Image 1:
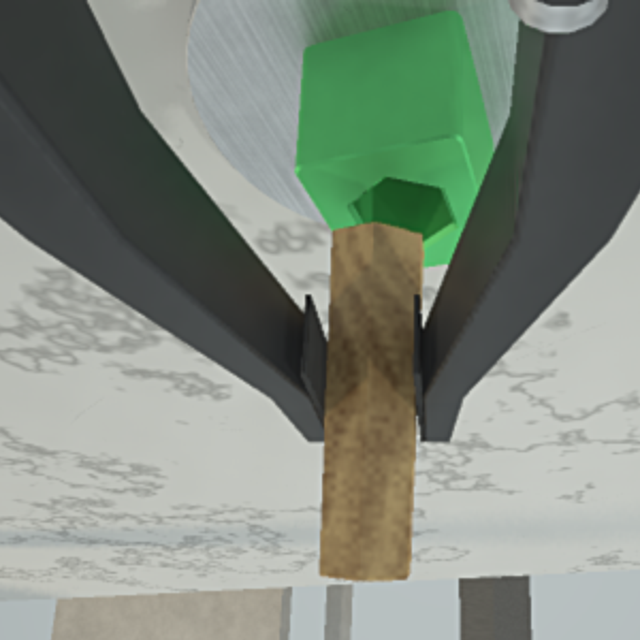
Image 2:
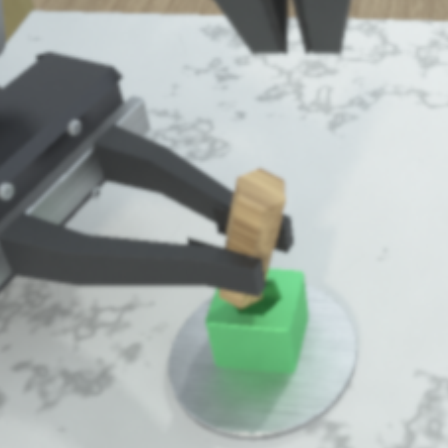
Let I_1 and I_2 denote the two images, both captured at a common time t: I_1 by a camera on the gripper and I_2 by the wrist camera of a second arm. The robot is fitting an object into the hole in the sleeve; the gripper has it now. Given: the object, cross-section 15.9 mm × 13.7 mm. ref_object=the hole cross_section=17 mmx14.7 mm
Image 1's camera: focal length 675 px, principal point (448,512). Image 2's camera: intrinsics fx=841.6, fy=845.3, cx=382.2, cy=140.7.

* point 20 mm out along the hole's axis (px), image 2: (248,254)
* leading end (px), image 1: (379,240)
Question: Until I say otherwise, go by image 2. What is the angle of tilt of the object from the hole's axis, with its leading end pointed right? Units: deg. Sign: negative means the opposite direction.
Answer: -12
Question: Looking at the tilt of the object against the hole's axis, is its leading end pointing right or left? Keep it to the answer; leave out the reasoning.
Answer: left
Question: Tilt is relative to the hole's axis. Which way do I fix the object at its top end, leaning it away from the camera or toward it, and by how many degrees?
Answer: Away from the camera, 12°
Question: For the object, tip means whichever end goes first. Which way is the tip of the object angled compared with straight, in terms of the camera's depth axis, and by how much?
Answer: Away from the camera, 12°
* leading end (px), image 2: (240,287)
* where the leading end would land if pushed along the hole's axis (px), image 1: (380,204)
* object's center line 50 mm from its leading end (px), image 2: (260,195)
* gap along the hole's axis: 7 mm
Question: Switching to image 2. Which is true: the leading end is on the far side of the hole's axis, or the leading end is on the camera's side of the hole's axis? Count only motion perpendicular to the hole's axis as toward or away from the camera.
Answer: camera's side
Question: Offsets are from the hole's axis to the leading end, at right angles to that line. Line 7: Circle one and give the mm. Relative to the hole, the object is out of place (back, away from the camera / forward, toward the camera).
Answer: Forward, toward the camera, 1 mm
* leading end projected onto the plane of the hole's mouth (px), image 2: (242,301)
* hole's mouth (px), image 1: (403,217)
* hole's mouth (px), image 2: (255,296)
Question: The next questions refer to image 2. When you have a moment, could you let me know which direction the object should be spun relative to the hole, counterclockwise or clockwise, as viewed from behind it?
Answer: Counterclockwise
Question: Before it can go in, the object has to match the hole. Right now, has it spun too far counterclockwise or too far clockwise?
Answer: clockwise
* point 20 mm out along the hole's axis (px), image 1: (401,325)
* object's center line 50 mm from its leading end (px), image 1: (367,556)
